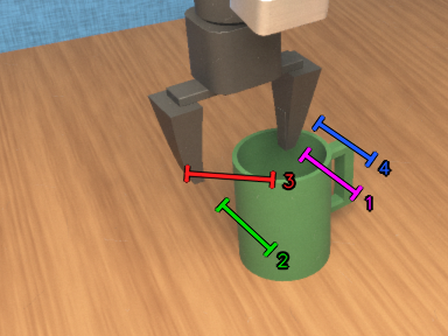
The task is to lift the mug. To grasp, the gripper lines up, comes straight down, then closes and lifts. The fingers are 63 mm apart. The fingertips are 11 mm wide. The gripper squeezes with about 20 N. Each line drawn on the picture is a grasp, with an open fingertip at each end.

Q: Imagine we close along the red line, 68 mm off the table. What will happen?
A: It's held firmly, and lifts cleanly.
